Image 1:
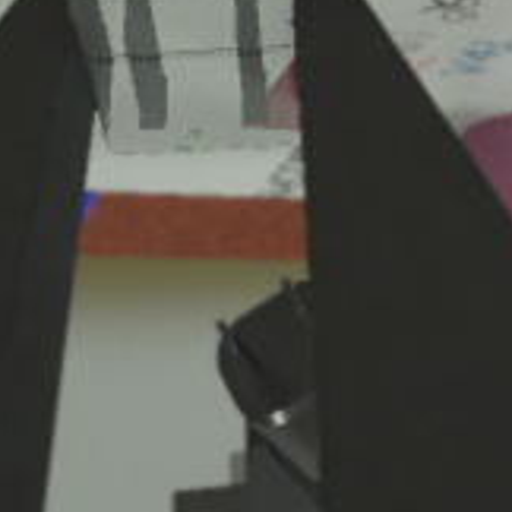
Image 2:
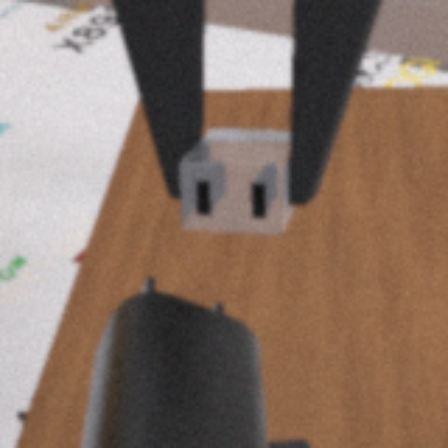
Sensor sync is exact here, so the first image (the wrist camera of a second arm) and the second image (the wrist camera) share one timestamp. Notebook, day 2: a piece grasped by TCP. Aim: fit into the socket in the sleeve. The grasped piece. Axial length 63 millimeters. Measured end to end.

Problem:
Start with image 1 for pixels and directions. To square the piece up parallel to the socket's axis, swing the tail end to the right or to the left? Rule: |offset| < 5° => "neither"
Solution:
Left
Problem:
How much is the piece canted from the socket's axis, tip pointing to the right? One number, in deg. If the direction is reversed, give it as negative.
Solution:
-13
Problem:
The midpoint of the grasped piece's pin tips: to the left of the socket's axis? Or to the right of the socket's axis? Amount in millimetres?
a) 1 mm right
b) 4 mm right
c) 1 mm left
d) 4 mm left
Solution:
b
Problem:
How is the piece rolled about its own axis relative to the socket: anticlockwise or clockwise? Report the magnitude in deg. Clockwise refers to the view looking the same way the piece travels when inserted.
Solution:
Clockwise, 25°
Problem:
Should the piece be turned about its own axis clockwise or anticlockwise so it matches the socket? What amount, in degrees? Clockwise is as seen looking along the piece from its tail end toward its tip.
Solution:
Anticlockwise, 25°
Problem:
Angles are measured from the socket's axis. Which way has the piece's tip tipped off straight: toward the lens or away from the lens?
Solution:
Toward the lens, by 4°.
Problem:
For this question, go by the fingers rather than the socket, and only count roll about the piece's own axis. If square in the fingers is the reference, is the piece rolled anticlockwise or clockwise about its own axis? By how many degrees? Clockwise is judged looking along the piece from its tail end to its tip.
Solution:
Clockwise, 27°
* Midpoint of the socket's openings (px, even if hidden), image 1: [204, 99]
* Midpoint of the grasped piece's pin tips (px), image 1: [258, 314]
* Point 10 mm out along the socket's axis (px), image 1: [210, 143]
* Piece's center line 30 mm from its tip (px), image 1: [303, 368]
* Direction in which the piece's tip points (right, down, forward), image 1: [-0.22, -0.56, -0.80]
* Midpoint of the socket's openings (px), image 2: [230, 199]
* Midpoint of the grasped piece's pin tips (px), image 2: [179, 304]
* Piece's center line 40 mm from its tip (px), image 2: [175, 434]
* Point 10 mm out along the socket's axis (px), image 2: [221, 213]
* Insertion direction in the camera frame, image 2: [0.17, -0.52, 0.84]
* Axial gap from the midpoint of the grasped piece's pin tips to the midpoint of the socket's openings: 61 mm
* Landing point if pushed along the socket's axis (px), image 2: [246, 199]
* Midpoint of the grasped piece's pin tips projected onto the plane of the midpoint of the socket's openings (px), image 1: [232, 99]
